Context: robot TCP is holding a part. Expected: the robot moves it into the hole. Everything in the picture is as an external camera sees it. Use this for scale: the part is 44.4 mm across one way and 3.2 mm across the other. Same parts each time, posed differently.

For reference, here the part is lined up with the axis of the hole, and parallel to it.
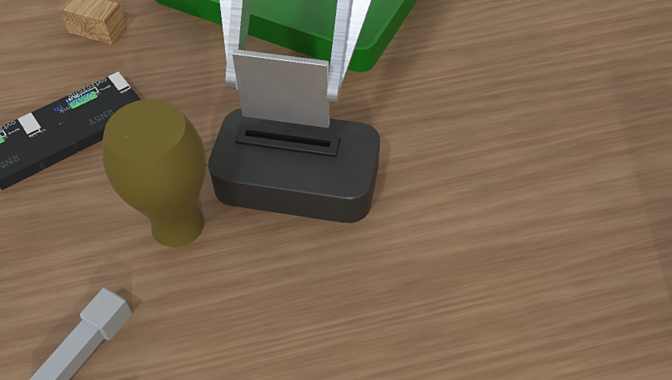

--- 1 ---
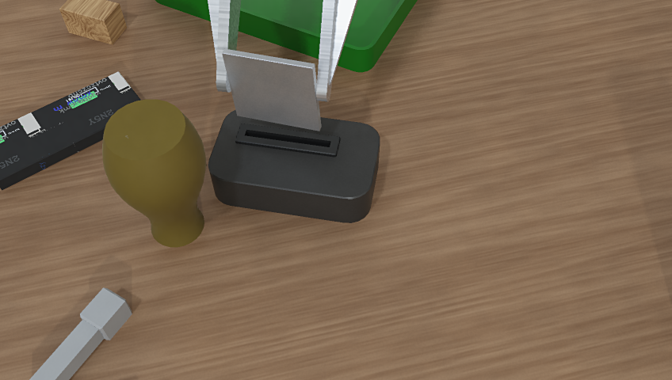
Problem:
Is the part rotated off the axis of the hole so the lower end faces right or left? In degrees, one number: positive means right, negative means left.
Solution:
2.7
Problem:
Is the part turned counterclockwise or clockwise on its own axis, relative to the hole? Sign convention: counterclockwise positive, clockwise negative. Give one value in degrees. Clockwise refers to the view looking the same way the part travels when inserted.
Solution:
-6.1
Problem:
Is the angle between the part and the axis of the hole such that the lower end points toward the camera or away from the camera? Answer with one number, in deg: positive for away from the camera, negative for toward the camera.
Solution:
-1.2
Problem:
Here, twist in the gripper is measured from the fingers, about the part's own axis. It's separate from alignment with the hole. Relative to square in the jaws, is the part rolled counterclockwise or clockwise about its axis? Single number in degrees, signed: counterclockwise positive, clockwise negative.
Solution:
-6.1
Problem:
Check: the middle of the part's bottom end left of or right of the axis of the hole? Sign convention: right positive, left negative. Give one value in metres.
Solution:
-0.0036
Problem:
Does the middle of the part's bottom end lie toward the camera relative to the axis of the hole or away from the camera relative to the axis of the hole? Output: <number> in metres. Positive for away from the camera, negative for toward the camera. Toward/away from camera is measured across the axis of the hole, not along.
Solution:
0.0008
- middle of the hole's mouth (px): x=287, y=138
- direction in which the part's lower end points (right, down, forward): [0.06, 0.60, 0.80]
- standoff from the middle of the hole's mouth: 0.0129 m

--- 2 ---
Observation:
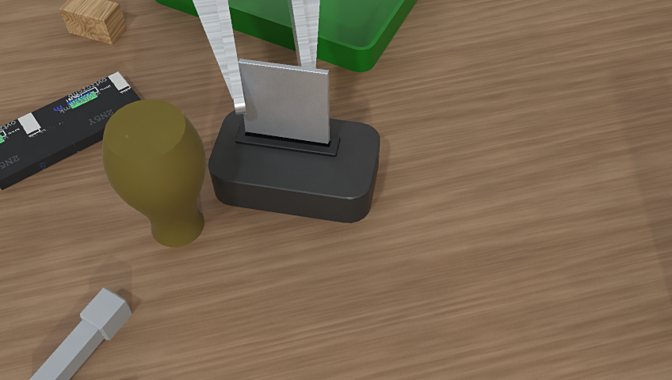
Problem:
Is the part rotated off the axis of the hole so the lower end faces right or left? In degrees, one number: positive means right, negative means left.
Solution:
-1.6
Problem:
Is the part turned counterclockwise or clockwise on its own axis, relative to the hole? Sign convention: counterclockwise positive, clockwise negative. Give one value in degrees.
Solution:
-2.4
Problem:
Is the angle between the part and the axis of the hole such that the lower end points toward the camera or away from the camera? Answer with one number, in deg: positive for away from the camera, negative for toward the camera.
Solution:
-10.3
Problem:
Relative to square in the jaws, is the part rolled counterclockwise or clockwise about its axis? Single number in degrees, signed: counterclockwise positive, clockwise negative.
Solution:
-25.1
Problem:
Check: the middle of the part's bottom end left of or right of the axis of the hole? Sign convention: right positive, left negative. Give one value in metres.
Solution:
-0.0001
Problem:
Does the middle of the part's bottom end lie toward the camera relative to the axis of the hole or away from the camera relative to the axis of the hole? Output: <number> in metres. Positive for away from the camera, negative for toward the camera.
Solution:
-0.0005
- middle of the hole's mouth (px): x=287, y=138
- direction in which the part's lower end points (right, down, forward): [0.00, 0.72, 0.69]
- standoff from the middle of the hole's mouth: 0.0025 m

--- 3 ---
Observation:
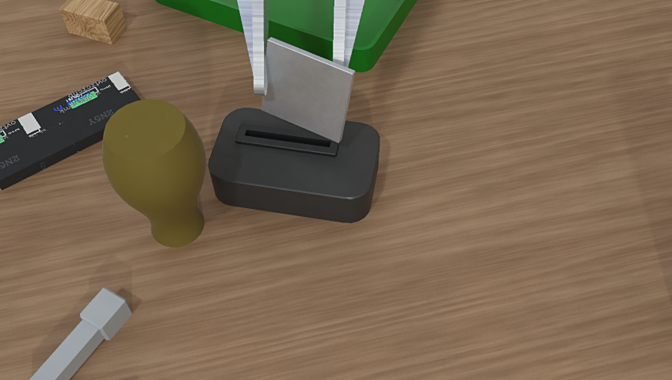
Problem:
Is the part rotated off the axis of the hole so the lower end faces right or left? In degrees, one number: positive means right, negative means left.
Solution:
-9.3
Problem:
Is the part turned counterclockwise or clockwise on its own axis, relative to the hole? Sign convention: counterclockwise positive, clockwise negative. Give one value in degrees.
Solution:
-15.3
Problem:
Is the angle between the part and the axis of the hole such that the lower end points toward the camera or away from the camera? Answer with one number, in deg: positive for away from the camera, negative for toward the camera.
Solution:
-7.3
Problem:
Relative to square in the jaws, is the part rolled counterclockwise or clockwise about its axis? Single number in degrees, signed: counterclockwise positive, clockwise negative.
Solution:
-21.5
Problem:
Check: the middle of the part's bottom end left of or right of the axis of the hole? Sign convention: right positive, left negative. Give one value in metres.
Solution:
0.0074
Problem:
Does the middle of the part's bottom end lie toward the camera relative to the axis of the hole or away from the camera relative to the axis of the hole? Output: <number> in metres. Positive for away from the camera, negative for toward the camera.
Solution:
-0.0019
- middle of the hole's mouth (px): x=287, y=138
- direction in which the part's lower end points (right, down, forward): [-0.14, 0.69, 0.71]
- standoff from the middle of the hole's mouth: 0.0120 m

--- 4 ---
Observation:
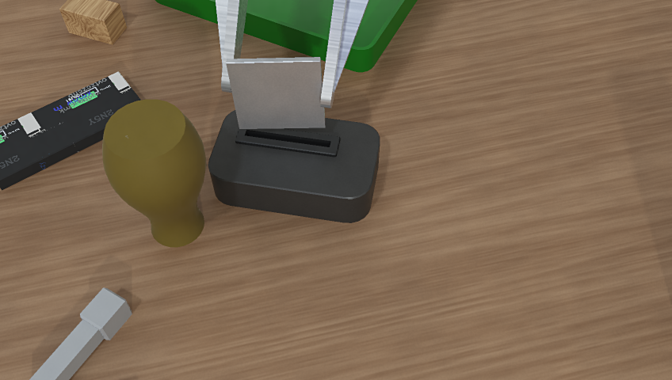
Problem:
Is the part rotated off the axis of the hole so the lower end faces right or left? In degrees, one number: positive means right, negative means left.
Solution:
1.7
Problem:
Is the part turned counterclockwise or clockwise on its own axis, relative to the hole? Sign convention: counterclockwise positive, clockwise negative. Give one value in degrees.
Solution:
9.0
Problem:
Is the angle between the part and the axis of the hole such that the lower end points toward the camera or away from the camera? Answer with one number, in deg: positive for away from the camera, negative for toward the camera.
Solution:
-5.8
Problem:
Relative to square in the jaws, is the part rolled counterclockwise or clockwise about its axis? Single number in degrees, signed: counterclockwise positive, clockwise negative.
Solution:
8.6
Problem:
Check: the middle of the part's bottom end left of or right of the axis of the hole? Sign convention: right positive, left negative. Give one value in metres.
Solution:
-0.0021
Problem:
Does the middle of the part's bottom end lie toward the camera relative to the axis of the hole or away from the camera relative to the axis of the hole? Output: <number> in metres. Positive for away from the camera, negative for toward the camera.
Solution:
0.0023
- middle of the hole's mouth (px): x=287, y=138
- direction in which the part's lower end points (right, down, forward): [0.05, 0.66, 0.75]
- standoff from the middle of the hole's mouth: 0.0070 m

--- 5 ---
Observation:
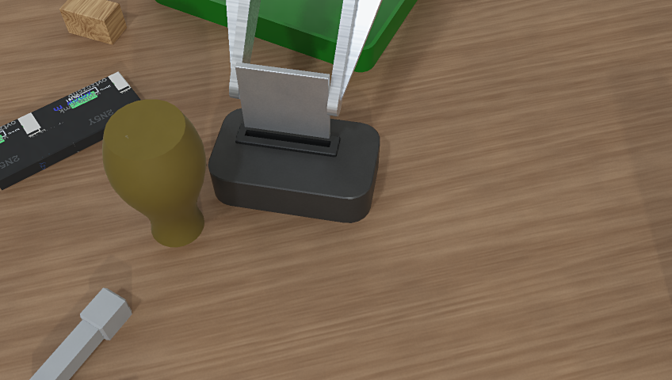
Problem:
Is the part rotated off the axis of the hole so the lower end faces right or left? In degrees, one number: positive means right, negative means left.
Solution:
-0.2
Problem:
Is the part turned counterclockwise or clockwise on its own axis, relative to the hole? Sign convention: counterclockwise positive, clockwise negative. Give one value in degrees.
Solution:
0.0
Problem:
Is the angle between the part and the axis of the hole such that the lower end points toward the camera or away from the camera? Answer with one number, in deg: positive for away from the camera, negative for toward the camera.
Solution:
0.1
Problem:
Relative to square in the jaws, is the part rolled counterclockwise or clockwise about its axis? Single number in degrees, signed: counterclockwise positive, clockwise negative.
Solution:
3.4
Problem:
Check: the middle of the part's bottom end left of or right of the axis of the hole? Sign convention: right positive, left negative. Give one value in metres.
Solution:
0.0002
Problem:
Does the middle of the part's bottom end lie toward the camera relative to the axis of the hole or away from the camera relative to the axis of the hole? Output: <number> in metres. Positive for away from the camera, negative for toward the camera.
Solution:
0.0000
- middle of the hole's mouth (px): x=287, y=138
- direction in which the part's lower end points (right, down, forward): [0.00, 0.59, 0.81]
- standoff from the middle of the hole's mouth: 0.0062 m

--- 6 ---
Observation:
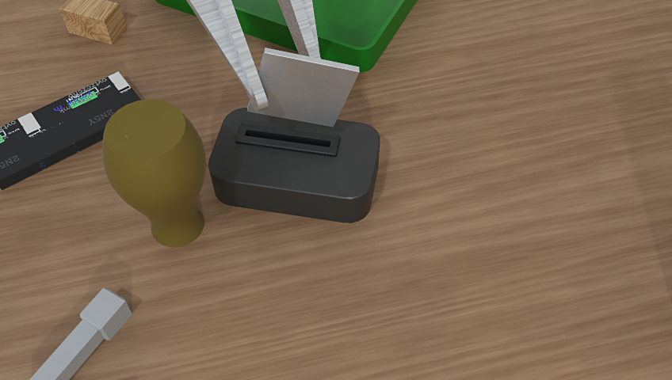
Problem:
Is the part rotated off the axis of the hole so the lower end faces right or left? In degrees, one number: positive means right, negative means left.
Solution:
-16.6
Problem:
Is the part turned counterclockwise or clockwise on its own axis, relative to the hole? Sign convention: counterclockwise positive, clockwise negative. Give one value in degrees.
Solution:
11.1
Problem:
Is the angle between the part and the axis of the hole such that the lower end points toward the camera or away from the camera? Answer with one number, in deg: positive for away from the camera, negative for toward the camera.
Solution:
4.7
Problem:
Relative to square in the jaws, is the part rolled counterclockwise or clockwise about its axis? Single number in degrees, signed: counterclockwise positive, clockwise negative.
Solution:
-29.3
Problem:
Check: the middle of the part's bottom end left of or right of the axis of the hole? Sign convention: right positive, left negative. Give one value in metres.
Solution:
0.0026
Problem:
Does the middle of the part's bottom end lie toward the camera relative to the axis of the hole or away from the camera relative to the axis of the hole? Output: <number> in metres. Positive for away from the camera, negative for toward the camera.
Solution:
-0.0005
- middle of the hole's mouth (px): x=287, y=138
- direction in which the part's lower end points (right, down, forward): [-0.29, 0.52, 0.80]
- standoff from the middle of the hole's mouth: 0.0168 m

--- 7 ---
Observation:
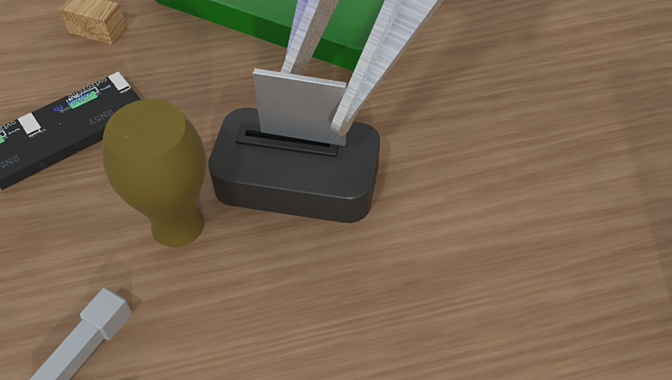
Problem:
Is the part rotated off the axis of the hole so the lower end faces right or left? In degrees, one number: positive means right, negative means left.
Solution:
0.0
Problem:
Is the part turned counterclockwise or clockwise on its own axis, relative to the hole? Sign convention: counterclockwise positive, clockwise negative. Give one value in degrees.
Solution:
-2.0
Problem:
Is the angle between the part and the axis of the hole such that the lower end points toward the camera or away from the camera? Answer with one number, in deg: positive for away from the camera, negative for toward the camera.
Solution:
0.0
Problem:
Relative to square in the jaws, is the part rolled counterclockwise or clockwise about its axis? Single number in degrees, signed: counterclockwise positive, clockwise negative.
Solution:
23.6
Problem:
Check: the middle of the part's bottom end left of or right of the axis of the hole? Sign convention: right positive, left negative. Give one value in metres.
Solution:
0.0081
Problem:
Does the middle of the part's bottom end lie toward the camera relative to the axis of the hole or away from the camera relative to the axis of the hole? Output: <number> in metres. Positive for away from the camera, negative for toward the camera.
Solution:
-0.0027
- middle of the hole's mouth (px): x=287, y=138
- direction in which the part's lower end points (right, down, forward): [0.01, 0.59, 0.81]
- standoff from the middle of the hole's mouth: 0.0033 m
